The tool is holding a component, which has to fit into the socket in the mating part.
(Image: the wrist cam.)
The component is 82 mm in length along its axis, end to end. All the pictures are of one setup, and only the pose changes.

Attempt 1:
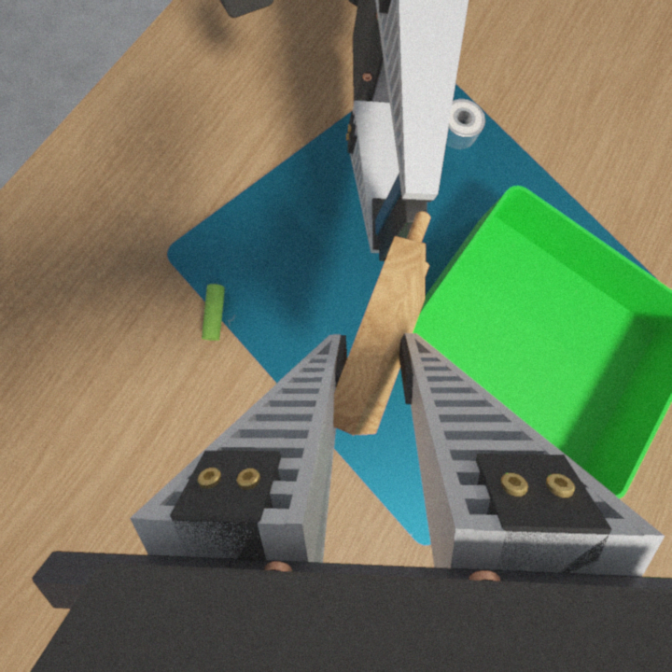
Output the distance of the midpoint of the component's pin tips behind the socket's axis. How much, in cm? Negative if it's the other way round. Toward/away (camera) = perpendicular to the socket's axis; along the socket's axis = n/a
-1.75
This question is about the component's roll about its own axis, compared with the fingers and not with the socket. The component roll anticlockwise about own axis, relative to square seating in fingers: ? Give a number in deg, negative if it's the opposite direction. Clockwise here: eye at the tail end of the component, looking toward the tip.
8
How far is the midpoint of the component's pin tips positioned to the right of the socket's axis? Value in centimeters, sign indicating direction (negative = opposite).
1.04
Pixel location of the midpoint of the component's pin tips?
(423, 242)
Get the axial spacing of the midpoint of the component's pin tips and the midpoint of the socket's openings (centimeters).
0.64

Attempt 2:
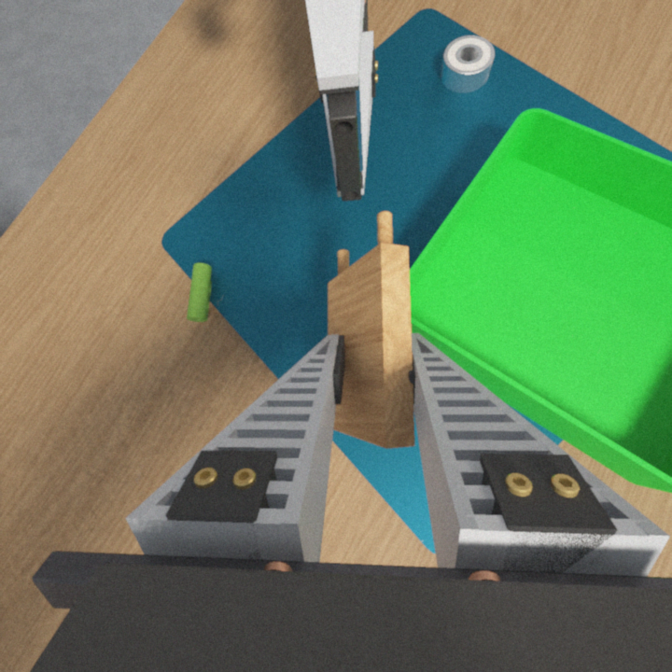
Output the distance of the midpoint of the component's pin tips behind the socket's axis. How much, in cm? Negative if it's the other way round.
1.29
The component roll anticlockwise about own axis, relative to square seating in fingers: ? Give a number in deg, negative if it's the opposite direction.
-27
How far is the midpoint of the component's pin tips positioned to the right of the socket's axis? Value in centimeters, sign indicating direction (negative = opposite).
0.42
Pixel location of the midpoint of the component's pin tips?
(361, 234)
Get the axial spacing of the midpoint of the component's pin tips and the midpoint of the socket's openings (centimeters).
2.30

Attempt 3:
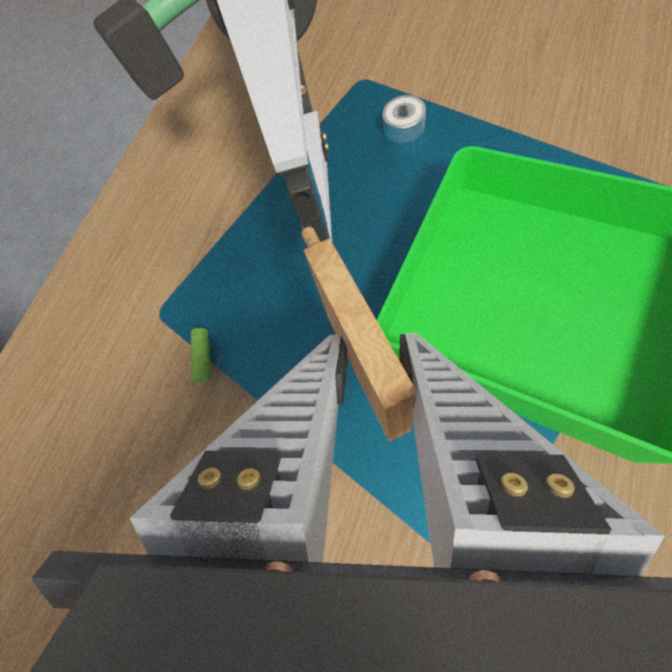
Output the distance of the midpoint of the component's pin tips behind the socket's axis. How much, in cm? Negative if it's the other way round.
0.58
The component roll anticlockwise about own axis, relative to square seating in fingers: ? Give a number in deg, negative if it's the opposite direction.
4
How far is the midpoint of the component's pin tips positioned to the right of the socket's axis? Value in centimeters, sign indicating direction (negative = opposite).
-0.14
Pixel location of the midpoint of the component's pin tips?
(317, 261)
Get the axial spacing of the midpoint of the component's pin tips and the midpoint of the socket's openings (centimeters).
1.56

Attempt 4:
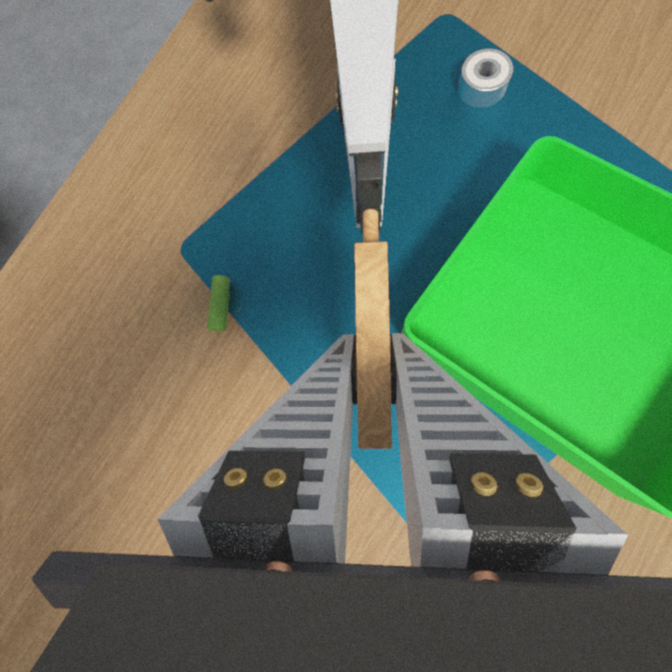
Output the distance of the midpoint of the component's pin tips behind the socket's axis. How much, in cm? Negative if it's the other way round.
0.00
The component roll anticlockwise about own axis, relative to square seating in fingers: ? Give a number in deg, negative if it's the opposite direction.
0
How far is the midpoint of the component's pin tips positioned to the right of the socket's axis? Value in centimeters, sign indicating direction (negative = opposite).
0.00
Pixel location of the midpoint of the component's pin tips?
(370, 234)
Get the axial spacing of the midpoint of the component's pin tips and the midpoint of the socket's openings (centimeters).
0.99

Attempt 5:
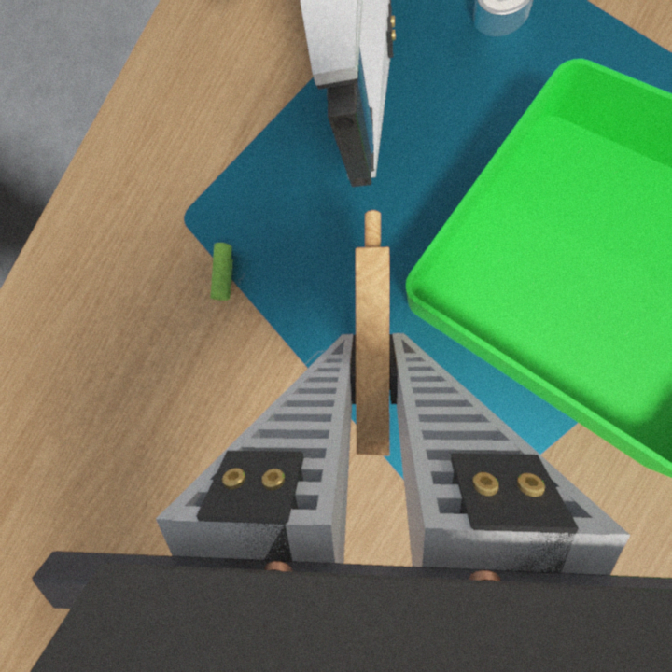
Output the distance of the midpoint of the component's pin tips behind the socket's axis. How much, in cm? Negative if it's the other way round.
1.05
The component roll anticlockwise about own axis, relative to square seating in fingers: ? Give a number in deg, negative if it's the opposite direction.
1
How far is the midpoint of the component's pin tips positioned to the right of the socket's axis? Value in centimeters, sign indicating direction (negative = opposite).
0.71
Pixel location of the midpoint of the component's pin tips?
(373, 231)
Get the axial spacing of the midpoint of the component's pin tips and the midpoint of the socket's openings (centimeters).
2.57

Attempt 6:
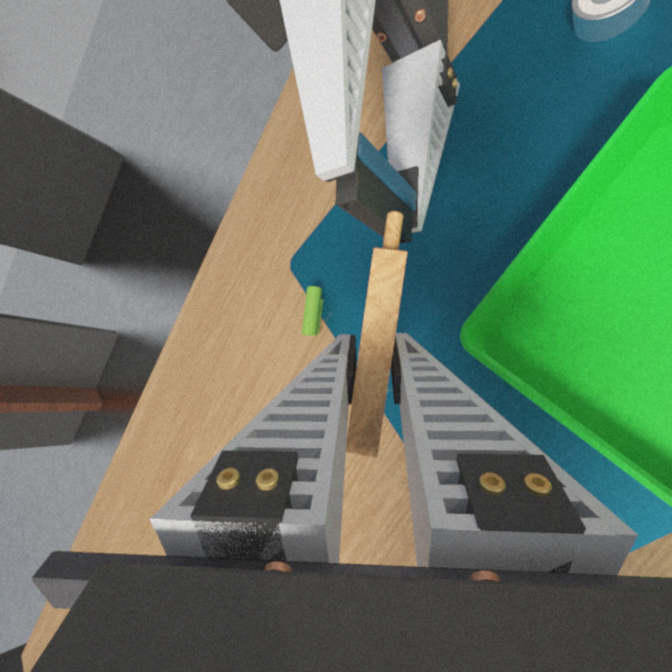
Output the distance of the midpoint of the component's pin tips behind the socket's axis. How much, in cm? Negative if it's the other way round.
-0.30
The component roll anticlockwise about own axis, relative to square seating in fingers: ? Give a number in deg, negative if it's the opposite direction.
1
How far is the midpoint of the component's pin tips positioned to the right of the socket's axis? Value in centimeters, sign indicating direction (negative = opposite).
0.60
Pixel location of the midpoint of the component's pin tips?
(392, 231)
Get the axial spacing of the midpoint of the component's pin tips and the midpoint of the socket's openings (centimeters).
0.36

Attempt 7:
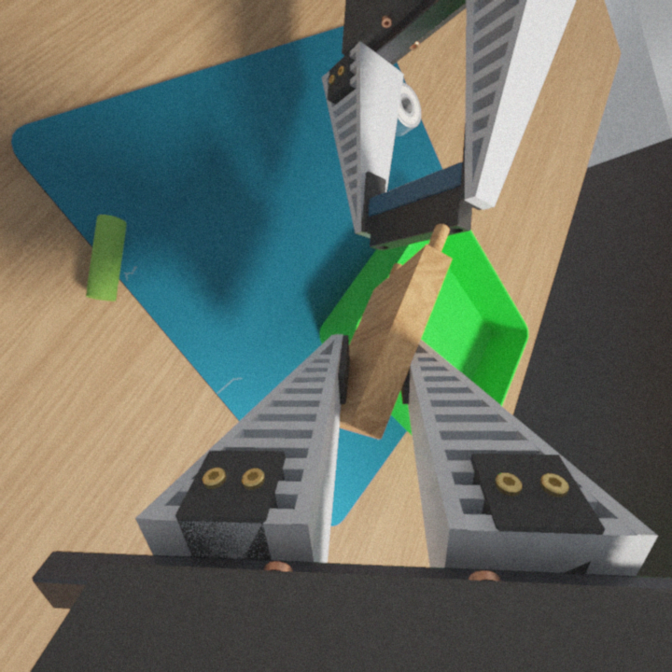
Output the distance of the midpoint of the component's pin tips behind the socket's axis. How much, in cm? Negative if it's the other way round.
-0.16
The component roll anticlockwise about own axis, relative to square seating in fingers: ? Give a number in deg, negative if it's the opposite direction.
-22
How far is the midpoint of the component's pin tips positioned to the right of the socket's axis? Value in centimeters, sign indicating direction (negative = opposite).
0.19
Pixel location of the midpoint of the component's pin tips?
(418, 249)
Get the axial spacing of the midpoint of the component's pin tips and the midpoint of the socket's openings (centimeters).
0.45

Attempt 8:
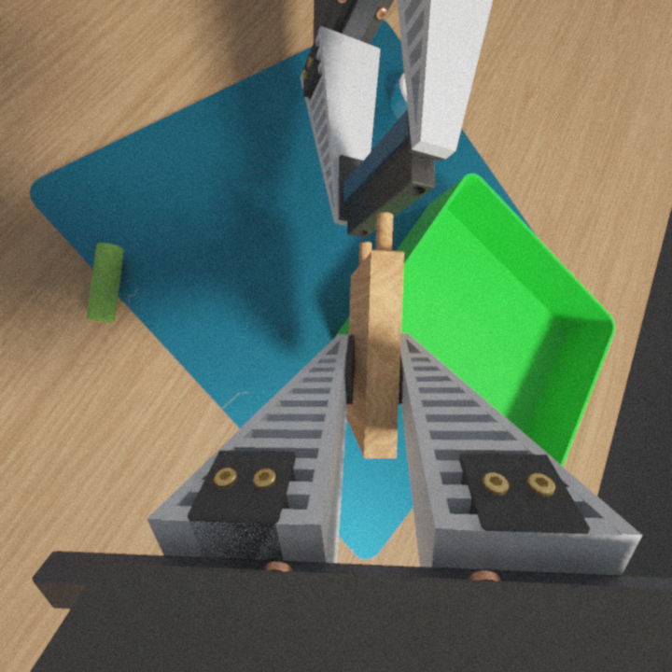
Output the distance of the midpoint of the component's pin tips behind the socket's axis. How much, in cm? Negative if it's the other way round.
0.71
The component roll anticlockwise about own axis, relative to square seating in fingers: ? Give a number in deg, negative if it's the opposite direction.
-10
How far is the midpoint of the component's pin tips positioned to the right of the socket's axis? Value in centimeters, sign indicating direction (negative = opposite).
-0.40
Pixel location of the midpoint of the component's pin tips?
(373, 230)
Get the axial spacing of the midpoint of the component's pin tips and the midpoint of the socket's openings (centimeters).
0.31
